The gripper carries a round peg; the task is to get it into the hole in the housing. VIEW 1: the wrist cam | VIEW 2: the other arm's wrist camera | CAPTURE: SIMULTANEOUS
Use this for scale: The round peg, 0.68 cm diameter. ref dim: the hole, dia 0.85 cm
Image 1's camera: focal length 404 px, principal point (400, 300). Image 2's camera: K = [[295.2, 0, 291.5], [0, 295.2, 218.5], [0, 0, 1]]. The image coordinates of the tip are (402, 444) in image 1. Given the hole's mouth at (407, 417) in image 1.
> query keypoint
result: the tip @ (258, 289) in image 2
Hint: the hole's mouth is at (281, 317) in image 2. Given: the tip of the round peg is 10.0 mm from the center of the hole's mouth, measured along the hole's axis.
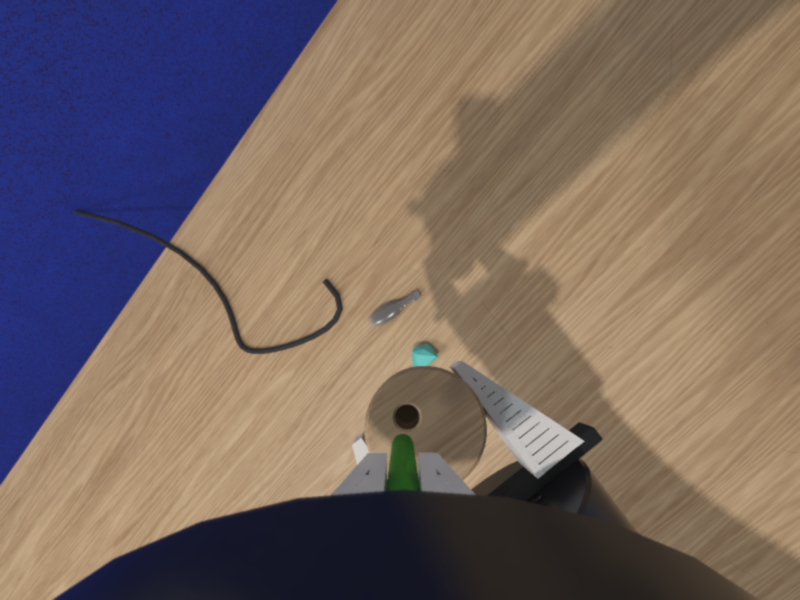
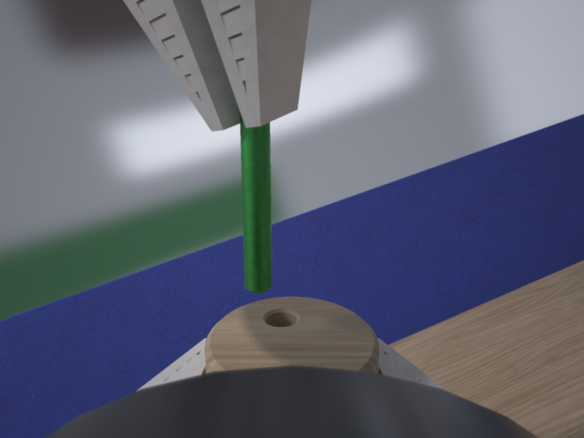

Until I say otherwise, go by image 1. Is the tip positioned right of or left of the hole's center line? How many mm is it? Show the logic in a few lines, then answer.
Tip at (402, 444), hole at (407, 417)
Gap along the axis ≈ 10.0 mm
Pushed straight in, it lands at (402, 438)
Its miss has a component of 4.7 px left
Scale that way ≈ 2.95 px/mm
Offset = 4.7 / 2.95 = 1.6 mm
Final answer: 1.6 mm left

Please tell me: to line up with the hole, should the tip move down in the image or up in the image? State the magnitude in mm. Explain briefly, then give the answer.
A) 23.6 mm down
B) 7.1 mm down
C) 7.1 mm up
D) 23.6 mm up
Tip at (402, 444), hole at (407, 417)
Gap along the axis ≈ 10.0 mm
Pushed straight in, it lands at (402, 438)
Its miss has a component of 21.6 px down in the image
Scale that way ≈ 3.06 px/mm
Offset = 21.6 / 3.06 = 7.1 mm
Final answer: C
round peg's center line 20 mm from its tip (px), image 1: (402, 459)
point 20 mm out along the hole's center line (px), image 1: (408, 425)
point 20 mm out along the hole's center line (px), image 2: (280, 245)
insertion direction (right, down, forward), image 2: [0.00, 0.99, 0.17]
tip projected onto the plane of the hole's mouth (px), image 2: (259, 326)
